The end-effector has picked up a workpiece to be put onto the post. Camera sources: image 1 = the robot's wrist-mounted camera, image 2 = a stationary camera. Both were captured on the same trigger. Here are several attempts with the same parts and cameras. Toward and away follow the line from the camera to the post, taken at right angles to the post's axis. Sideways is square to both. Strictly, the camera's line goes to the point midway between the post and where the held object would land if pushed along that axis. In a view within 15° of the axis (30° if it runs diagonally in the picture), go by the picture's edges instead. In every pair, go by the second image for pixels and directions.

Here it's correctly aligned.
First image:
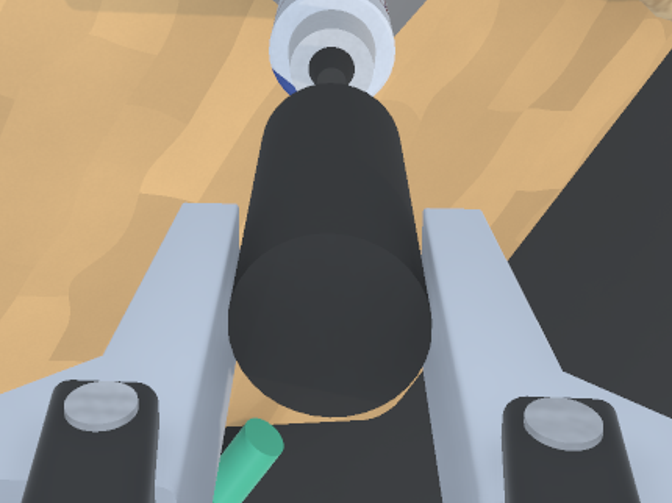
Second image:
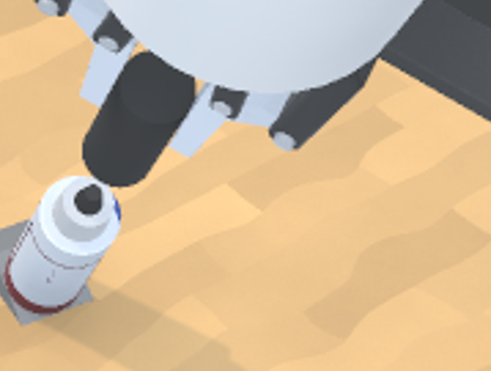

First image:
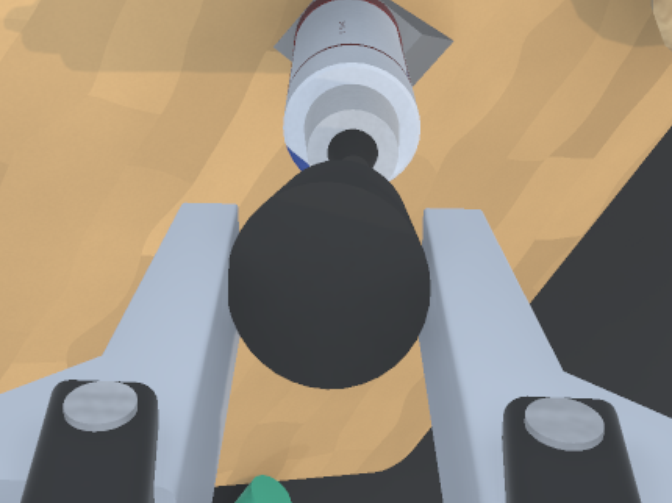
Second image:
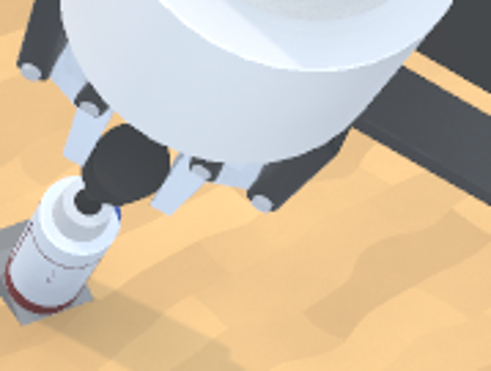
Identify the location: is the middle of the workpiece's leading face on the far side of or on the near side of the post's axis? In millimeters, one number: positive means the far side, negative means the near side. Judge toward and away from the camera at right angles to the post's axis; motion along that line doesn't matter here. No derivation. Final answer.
2.4
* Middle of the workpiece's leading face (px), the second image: (116, 170)
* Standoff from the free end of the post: 14.7 mm

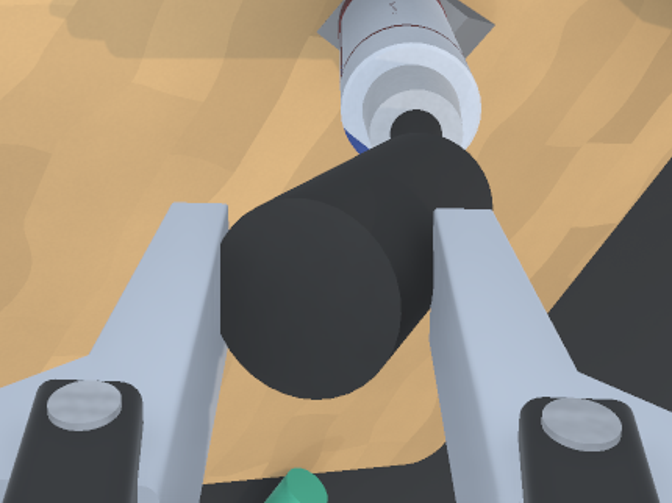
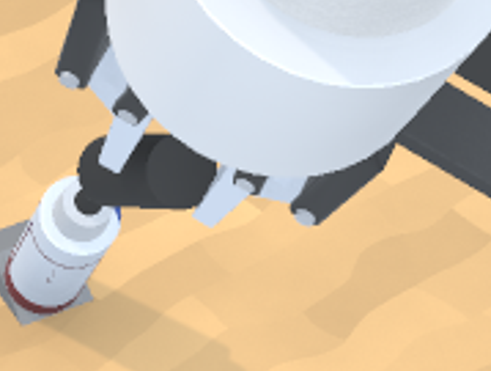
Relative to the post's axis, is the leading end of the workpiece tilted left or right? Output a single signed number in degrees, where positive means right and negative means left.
-19
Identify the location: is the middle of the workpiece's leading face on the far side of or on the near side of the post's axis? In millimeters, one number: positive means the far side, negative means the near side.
1.7
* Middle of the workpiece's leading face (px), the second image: (110, 170)
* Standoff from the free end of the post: 14.0 mm

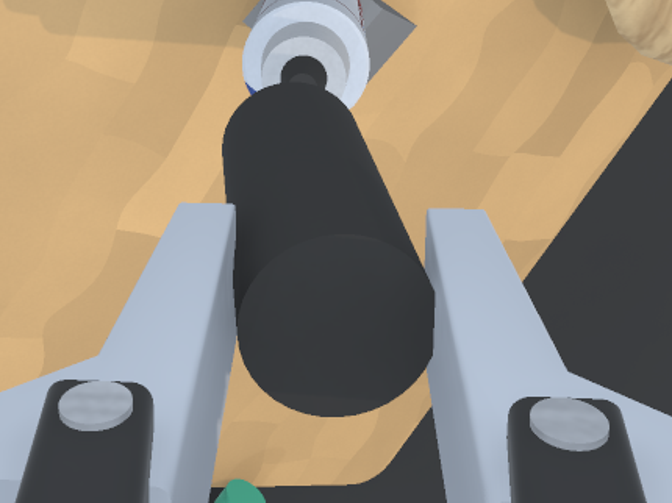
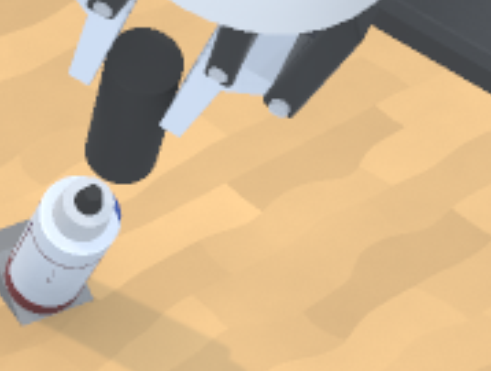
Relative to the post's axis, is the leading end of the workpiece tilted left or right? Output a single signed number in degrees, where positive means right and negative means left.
8
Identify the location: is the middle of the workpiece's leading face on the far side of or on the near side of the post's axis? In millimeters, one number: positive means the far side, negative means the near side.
1.8
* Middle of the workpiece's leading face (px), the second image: (121, 152)
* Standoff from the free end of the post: 26.9 mm

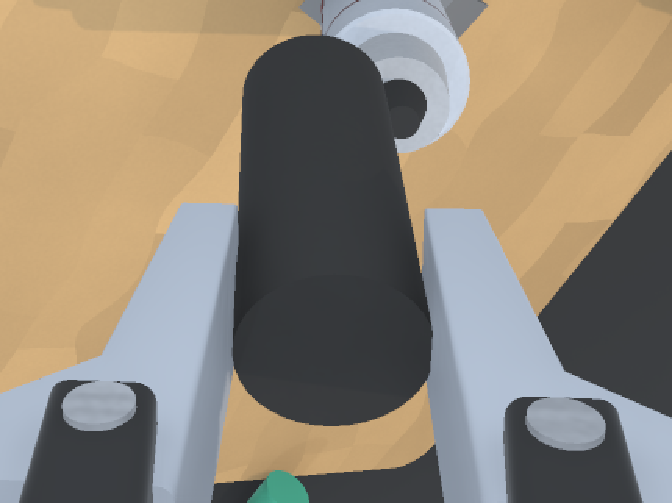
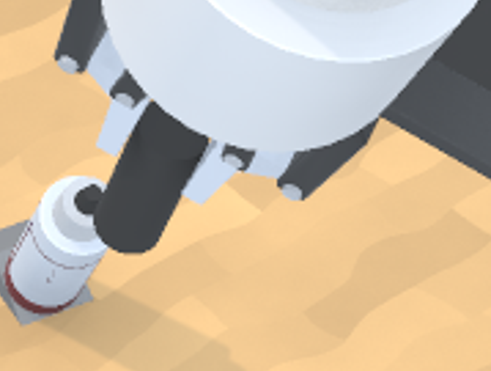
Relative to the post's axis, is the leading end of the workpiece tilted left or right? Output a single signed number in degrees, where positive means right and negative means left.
-3
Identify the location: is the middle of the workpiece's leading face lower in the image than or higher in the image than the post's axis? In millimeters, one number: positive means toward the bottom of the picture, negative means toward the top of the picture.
8.5
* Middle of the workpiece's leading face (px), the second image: (127, 224)
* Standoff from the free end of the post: 2.2 mm

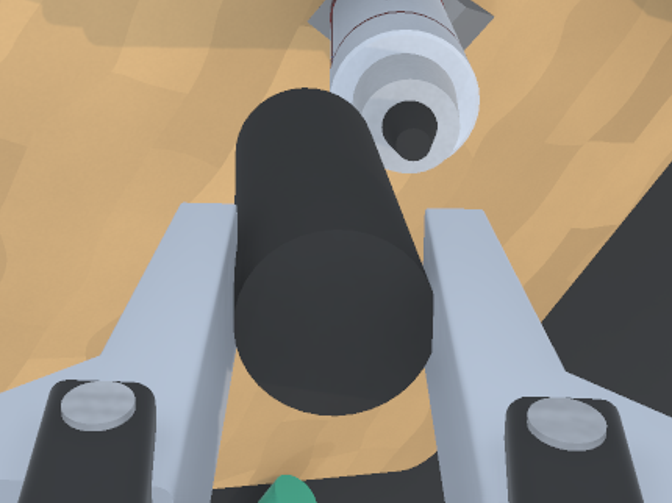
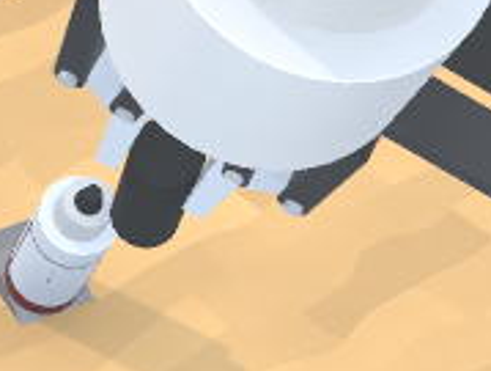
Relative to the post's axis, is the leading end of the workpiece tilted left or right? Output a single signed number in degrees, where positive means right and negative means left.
5
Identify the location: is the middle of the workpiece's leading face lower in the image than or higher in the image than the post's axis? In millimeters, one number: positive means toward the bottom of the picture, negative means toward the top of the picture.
5.6
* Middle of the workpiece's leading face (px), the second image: (145, 215)
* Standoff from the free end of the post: 2.3 mm
